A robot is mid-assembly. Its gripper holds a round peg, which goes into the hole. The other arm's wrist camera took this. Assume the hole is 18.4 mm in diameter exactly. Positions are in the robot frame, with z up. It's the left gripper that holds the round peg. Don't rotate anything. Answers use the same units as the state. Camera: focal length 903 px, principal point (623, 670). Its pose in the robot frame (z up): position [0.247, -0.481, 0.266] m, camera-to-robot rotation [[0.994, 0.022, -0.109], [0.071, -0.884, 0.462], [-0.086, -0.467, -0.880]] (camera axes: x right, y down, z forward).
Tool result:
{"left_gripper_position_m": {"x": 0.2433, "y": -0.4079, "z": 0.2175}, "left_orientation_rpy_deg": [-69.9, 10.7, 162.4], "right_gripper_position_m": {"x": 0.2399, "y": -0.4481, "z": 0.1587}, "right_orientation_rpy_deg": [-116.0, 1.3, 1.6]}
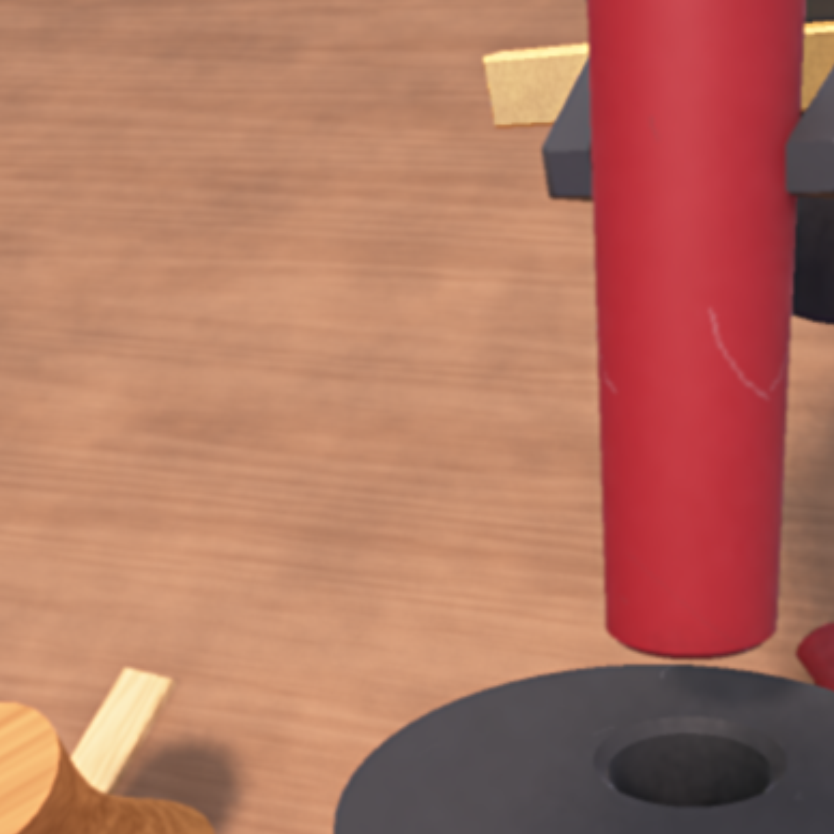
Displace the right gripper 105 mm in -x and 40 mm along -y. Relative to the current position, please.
{"x": -0.1050, "y": -0.0400, "z": 0.0000}
